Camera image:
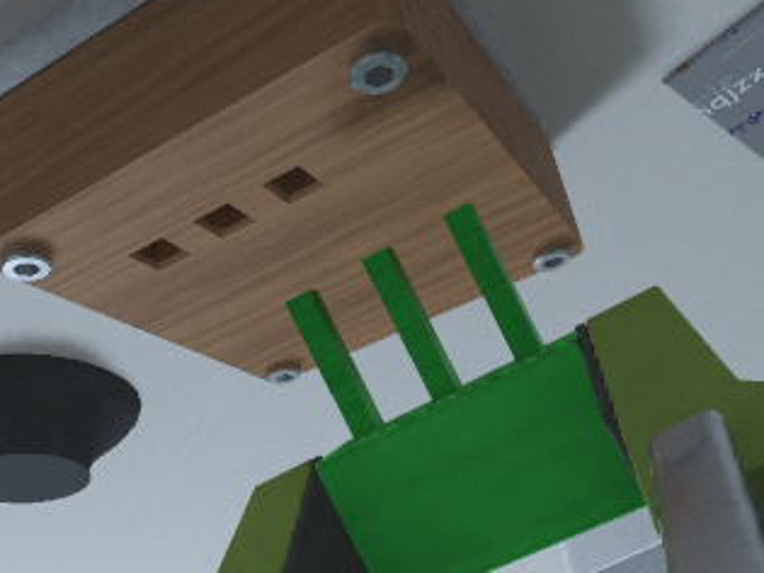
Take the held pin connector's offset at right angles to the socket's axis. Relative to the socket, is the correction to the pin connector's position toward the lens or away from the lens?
Away from the lens

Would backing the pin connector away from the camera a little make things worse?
No

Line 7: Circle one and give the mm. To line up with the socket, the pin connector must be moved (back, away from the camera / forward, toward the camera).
Back, away from the camera, 8 mm

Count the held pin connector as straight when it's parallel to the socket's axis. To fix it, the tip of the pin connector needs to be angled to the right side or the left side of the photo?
It needs to be angled to the right side.

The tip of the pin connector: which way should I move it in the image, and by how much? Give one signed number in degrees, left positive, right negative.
-16°

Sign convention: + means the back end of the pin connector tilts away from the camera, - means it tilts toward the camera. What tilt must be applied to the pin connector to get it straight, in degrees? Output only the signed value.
-22

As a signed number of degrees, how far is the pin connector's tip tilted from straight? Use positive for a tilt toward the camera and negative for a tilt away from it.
+22°

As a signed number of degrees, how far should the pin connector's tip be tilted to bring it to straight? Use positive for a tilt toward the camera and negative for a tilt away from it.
-22°

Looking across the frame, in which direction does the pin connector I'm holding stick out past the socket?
To the right.

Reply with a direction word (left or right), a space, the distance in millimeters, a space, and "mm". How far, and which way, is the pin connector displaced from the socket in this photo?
right 19 mm

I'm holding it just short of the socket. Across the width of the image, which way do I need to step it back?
To the left.
